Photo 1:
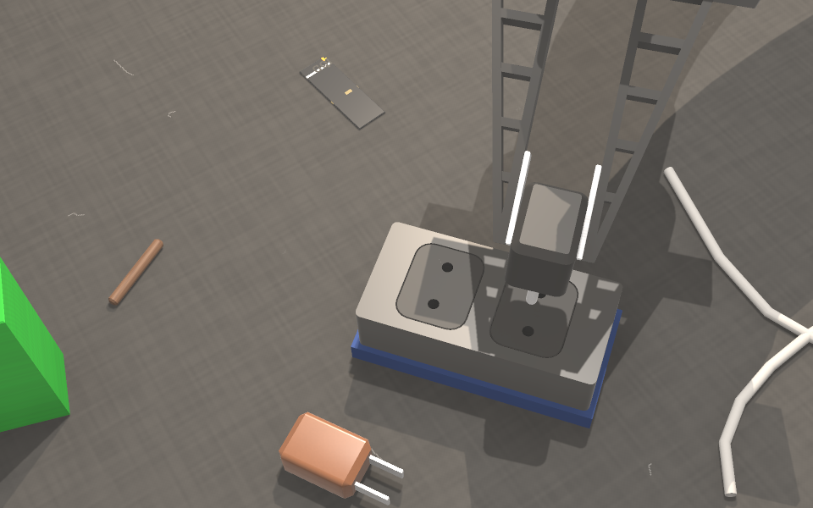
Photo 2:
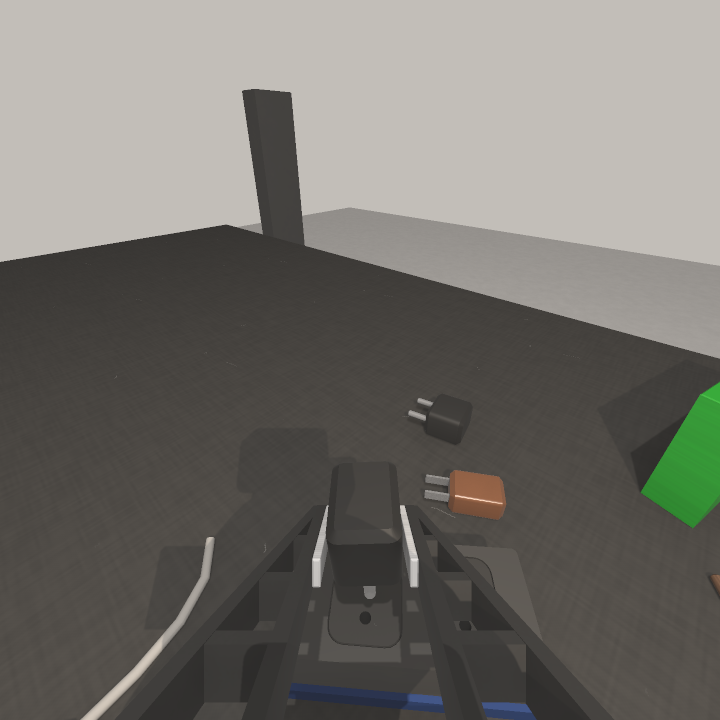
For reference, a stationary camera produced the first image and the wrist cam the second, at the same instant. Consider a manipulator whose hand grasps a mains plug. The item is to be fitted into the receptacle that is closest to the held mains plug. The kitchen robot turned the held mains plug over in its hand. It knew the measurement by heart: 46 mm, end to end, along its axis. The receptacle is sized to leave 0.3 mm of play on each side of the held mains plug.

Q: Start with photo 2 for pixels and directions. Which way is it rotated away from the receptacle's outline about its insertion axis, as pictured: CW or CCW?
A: CCW

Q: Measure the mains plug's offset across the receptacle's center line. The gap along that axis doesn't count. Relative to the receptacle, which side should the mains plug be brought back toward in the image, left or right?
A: Left

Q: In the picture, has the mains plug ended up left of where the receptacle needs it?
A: No

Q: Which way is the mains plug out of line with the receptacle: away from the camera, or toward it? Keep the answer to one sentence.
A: It is out of line toward the camera.

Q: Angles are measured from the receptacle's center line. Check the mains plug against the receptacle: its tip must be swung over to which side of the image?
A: Left

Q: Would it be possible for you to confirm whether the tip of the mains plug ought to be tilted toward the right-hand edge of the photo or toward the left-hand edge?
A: It ought to be tilted toward the left-hand edge.

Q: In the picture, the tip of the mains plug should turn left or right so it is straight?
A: left
